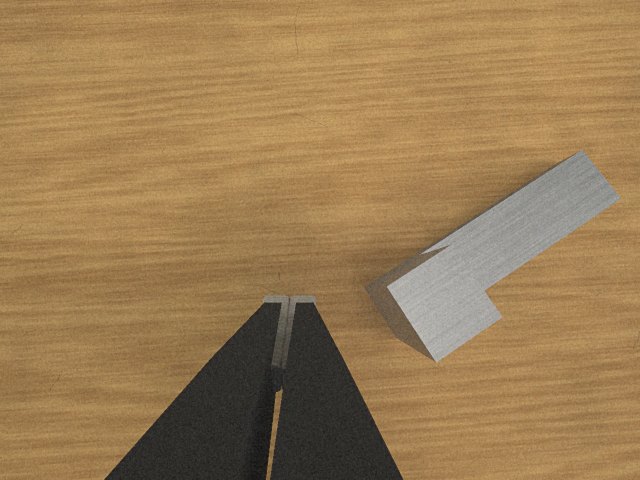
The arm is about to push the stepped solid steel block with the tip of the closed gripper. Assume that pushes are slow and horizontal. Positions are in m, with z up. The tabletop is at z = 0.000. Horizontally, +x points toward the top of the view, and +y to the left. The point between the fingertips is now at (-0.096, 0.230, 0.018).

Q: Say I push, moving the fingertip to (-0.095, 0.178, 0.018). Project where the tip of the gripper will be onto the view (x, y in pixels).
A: (426, 301)

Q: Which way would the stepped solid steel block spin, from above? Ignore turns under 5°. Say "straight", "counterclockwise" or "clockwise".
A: counterclockwise

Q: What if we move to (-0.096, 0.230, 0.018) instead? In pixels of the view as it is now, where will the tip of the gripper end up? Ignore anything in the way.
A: (291, 306)

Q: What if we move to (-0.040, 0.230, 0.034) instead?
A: (289, 149)
